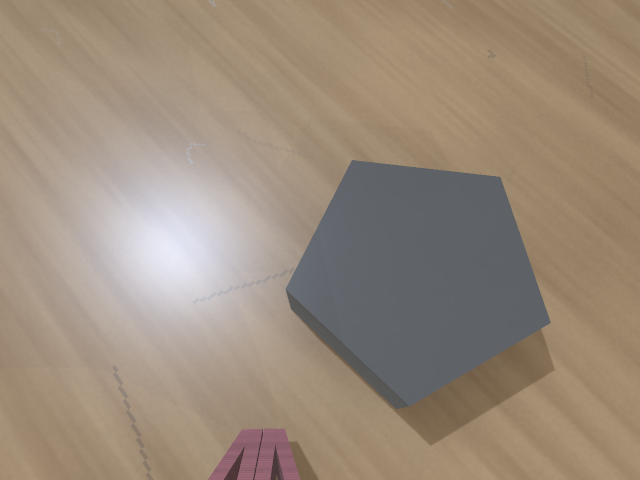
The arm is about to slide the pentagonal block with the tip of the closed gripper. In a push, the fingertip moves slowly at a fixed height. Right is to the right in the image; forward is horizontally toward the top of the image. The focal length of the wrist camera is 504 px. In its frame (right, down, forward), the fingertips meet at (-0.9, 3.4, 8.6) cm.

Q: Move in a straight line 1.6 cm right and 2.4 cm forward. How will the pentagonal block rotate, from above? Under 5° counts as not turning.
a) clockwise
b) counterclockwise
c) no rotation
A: a
